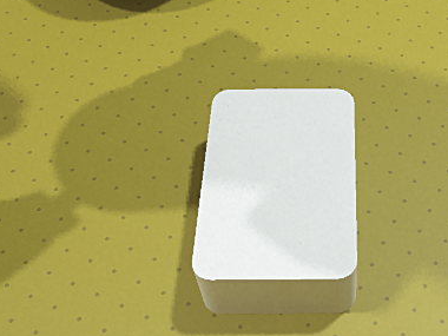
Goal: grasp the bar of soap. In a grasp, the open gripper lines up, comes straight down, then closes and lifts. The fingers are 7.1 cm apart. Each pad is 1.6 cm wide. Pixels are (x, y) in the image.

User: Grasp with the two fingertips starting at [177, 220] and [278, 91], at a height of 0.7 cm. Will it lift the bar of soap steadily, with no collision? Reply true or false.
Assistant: false
